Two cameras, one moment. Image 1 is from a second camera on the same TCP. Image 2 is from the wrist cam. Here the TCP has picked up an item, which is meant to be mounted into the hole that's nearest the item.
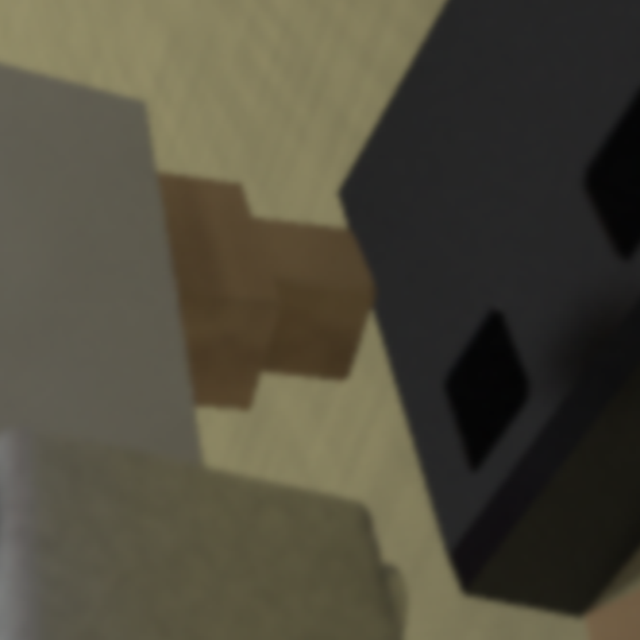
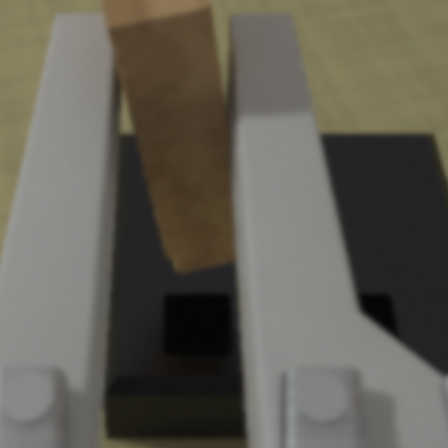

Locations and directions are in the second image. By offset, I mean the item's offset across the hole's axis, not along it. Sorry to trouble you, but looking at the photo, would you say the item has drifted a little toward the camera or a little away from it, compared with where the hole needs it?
away

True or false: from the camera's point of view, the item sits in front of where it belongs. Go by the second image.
False

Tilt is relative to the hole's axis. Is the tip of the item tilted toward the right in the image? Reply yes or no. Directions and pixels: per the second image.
yes

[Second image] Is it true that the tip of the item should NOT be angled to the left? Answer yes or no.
no

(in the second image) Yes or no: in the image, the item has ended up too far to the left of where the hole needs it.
No

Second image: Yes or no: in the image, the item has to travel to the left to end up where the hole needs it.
Yes

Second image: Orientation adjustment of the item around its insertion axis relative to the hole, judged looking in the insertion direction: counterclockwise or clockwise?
clockwise

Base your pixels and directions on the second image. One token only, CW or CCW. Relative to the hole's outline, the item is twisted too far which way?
CCW

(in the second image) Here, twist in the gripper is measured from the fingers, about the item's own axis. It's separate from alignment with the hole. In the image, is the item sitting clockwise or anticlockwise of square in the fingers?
anticlockwise
